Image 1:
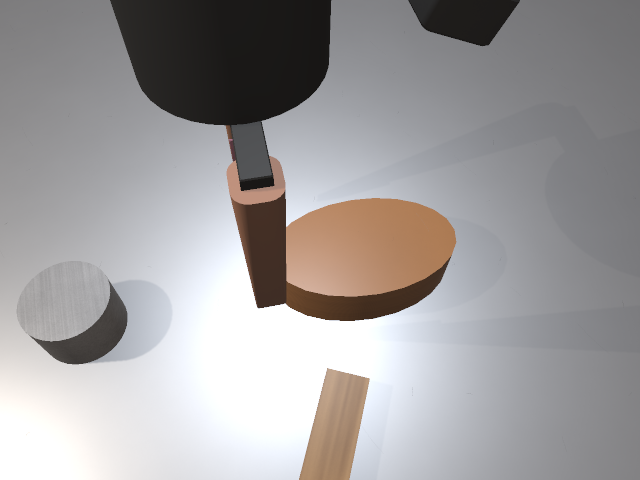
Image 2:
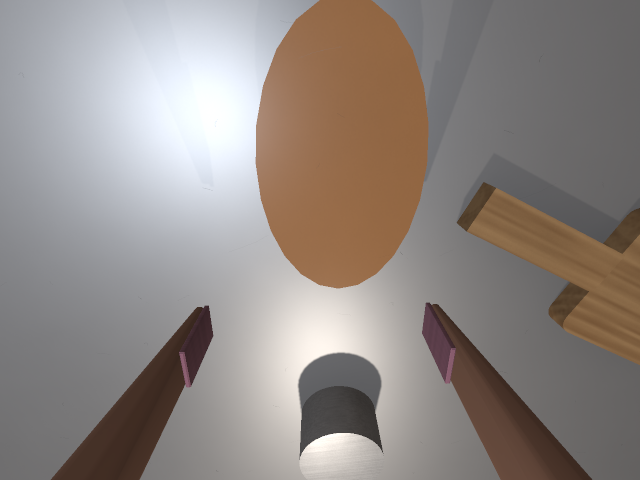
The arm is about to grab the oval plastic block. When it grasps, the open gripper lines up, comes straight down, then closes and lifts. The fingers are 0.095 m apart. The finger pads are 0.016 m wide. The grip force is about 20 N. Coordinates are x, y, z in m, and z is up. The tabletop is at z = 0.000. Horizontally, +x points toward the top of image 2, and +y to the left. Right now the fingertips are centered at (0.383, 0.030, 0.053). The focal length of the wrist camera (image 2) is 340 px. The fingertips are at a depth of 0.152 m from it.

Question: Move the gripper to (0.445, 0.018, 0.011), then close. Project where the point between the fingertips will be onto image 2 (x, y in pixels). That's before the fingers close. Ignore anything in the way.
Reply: (341, 162)

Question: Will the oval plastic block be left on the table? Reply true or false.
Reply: false

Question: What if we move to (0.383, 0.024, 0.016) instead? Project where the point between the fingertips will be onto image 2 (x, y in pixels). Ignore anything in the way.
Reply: (327, 278)

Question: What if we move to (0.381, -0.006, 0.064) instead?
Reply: (403, 337)

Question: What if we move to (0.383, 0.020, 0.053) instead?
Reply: (339, 318)

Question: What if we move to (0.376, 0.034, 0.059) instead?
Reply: (308, 341)
